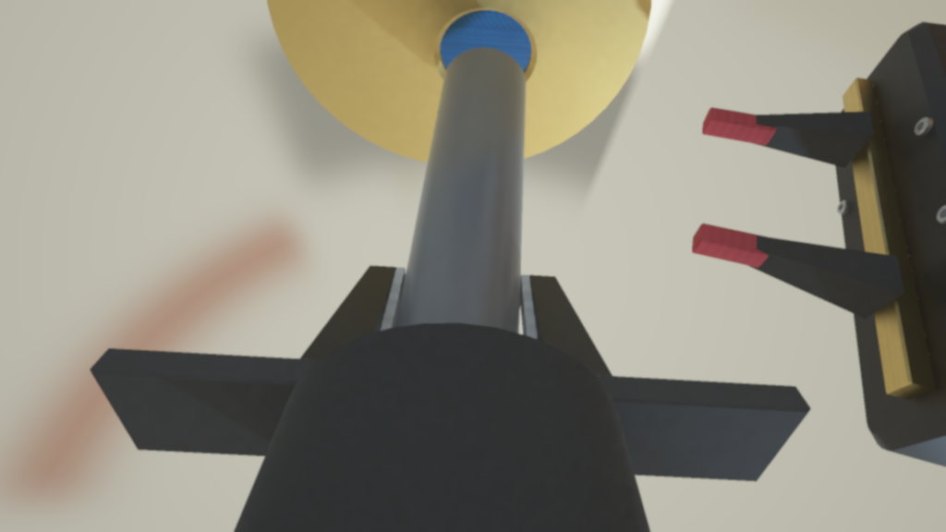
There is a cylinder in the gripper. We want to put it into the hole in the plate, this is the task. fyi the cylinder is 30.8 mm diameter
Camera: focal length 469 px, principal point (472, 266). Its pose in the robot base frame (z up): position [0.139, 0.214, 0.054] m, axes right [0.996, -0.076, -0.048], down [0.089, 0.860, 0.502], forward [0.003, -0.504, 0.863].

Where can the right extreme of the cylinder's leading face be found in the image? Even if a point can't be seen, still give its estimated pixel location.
(525, 89)

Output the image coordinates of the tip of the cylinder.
(484, 86)

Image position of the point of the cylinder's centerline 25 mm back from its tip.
(479, 131)

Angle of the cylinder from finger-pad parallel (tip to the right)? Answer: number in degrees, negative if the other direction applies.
+3

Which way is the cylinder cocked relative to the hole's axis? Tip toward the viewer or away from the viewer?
Away

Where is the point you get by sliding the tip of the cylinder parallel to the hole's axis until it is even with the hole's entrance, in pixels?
(485, 66)

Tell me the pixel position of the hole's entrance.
(485, 57)

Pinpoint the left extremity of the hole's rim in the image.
(439, 56)

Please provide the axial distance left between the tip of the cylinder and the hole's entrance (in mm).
12 mm

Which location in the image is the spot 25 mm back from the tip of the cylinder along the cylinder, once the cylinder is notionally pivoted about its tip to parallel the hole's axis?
(482, 135)

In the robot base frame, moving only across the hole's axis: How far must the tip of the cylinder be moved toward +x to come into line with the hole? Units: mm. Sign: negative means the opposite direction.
0

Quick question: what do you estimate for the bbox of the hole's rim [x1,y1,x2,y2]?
[439, 13, 531, 95]

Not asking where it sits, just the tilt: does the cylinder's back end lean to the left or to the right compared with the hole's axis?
Left

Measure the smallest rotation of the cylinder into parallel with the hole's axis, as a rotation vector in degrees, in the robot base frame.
[4, 0, -3]

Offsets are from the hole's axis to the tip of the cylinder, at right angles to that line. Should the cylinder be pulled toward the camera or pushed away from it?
pulled

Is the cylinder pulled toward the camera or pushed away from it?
pushed

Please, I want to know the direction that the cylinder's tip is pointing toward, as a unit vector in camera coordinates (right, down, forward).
[0.08, -0.82, 0.56]

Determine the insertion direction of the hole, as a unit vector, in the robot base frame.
[-0.03, -1.00, 0.00]

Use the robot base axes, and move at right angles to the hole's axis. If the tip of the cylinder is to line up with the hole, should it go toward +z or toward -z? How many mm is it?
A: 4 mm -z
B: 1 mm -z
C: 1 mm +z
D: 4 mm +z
A

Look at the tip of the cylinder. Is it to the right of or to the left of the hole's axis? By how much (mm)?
0 mm

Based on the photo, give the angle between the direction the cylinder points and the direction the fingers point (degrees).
20 deg

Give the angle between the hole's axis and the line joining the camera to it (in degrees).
36 deg
